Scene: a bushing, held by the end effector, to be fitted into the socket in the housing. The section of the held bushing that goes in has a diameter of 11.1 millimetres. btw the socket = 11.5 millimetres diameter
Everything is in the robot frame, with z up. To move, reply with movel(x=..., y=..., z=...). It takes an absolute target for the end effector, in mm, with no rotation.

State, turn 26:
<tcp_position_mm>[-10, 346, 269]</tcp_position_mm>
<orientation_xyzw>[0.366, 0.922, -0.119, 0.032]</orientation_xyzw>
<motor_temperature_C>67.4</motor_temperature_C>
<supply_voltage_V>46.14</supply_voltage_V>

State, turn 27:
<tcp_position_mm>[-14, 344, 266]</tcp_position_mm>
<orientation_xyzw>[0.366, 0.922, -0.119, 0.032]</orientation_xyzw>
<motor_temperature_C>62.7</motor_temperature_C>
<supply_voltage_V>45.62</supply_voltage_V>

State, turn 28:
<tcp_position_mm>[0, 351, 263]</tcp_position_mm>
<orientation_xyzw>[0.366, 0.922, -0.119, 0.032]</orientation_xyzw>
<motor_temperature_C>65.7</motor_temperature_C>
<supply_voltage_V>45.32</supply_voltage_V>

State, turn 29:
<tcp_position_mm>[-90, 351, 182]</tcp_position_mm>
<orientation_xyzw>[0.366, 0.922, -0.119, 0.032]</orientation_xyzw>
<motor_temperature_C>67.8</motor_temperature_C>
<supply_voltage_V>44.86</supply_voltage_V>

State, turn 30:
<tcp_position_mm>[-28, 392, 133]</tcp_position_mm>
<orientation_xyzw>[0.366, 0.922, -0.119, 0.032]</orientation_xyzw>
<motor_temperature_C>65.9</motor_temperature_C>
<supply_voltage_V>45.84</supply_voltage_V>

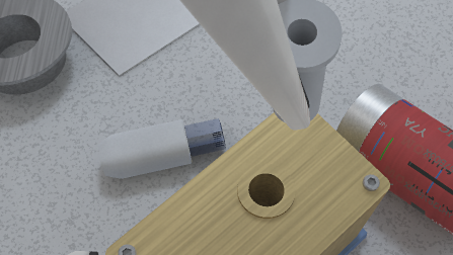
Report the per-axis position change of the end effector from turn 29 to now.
[62, 41, -49]
